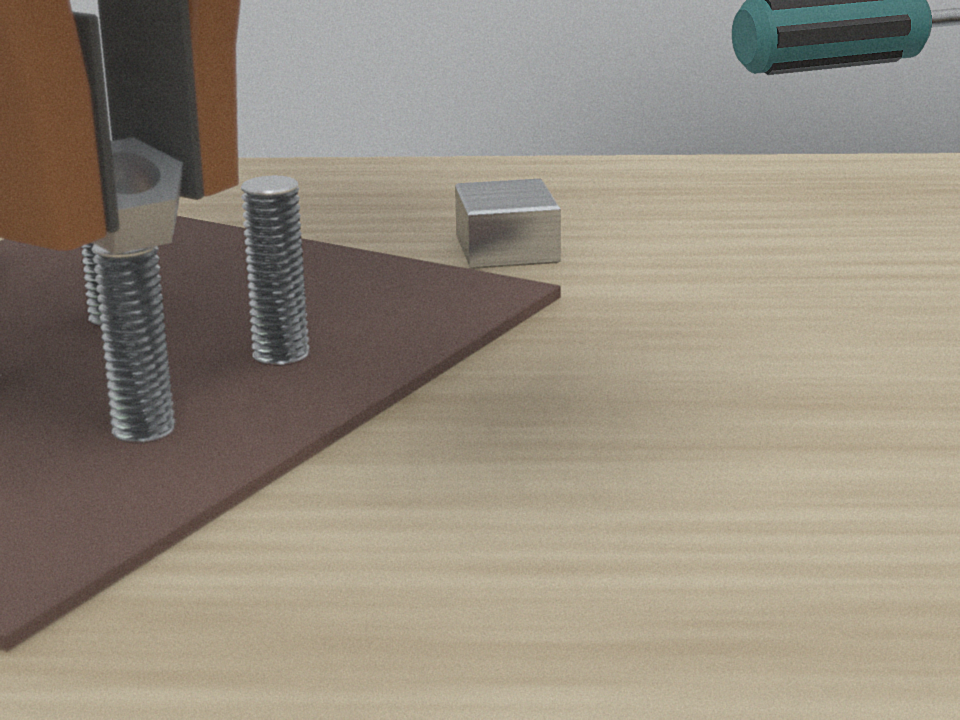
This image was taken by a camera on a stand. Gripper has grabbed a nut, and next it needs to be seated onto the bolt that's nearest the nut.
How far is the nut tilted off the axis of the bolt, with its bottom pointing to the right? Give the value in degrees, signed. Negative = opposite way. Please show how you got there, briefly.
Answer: Bottom at x=121, y=218
10 mm back along its center line: x=125, y=164
If it were straight, that would be at x=115, y=154
The difference has a component of 9.2 px to the right
At about 6.85 px/mm, that's 9.2 / 6.85 = 1.3 mm
Its upper end leans asin(1.3 / 10) = 7° that way, so its bottom points to the left
=> -7
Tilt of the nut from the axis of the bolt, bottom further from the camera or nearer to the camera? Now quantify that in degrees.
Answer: Further, 21°
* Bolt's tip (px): x=124, y=243
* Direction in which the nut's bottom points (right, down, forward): [-0.19, 0.74, 0.65]
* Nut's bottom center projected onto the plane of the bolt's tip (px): x=124, y=243
